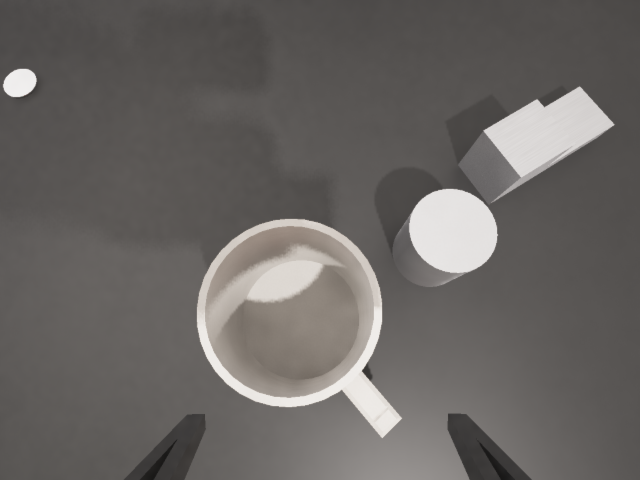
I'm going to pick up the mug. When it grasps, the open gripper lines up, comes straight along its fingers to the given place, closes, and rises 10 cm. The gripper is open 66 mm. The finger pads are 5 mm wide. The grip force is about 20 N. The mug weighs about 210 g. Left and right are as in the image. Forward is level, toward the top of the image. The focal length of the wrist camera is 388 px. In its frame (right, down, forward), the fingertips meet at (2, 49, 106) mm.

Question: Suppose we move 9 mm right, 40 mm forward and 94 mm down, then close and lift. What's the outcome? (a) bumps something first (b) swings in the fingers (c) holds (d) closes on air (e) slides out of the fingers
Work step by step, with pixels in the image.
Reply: Open fingertips: (280, 305) and (404, 304)
Their height above the table: 46 mm
Way in: clear.
The fingers overlap it by 41 mm from their tips.
Width at the pads: 7 mm
Once gripped, the pads press on it about 5° from head-on.
Weight: about 210 g
Center of mass: (304, 322)
The pads can hold that.
Answer: c
